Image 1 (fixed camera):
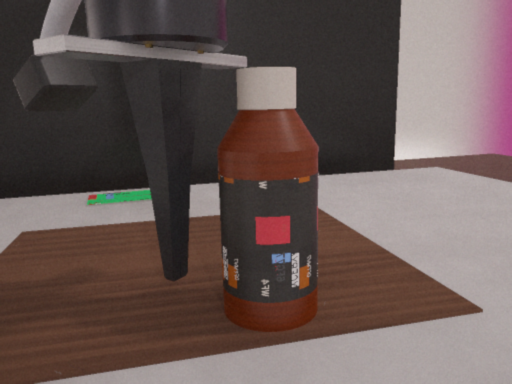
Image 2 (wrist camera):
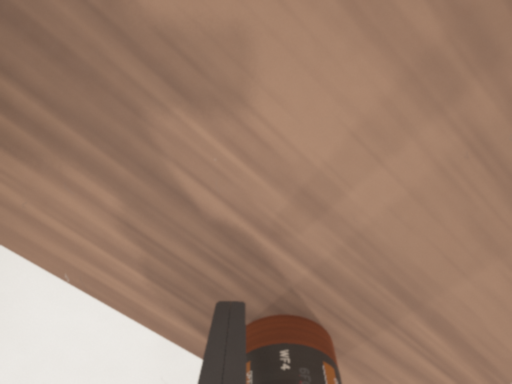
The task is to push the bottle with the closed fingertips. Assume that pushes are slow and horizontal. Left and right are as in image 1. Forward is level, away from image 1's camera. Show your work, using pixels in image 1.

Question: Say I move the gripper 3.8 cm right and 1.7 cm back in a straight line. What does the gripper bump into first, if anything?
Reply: Path of the gripper's tip: [176, 277] to [245, 290]
Height above the table: 1.5 cm to 1.5 cm
After 1.5 cm, a finger hits the bottle at [218, 147].
Answer: The bottle
